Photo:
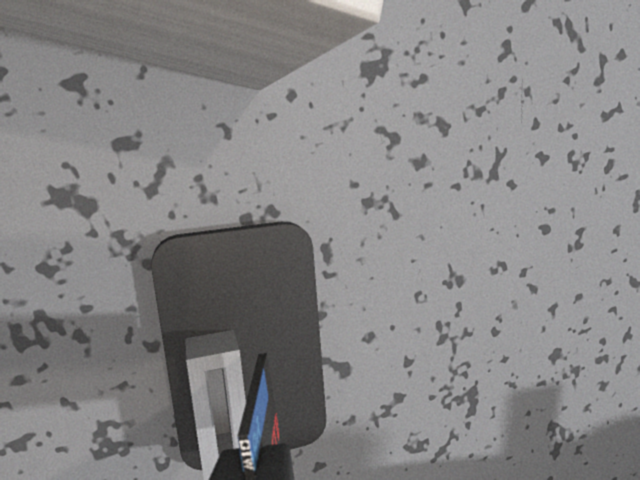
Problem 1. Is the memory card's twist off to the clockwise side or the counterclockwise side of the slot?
counterclockwise

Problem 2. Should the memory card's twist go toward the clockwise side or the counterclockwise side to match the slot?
clockwise

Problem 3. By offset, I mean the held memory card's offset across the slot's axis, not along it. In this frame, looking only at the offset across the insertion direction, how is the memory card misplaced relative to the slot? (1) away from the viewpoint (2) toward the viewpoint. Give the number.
2

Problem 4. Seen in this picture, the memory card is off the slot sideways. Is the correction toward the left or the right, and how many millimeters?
Toward the left, 12.6 mm

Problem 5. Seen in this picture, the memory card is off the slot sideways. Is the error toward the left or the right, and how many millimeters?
Toward the right, 12.6 mm

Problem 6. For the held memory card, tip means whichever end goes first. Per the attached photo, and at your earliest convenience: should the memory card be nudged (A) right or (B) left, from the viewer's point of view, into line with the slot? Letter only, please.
B

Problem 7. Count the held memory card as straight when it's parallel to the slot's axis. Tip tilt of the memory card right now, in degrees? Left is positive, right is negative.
-15.8°

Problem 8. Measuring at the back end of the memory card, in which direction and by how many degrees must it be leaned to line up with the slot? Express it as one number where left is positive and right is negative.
-15.8°

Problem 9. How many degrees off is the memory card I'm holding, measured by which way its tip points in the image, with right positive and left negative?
15.8°
